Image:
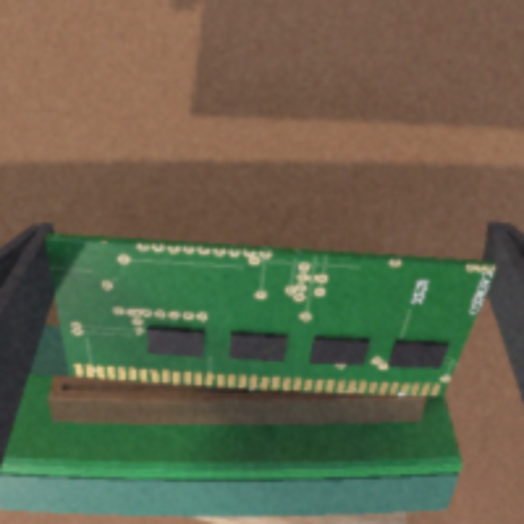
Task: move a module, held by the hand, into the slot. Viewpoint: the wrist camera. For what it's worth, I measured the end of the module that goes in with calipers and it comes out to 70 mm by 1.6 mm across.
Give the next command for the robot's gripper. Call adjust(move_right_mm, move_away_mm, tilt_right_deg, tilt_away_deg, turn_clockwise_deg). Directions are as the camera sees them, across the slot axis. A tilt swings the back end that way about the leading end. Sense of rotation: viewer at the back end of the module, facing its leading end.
adjust(-4.0, 6.8, -3, 8, -2)
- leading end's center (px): (258, 386)
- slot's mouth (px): (237, 388)
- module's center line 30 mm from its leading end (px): (271, 273)
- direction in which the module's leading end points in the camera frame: [-0.08, 0.71, 0.70]
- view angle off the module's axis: 36°
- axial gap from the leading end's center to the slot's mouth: 8 mm
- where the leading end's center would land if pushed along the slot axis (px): (257, 414)
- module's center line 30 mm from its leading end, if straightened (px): (262, 255)
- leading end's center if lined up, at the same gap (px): (237, 359)
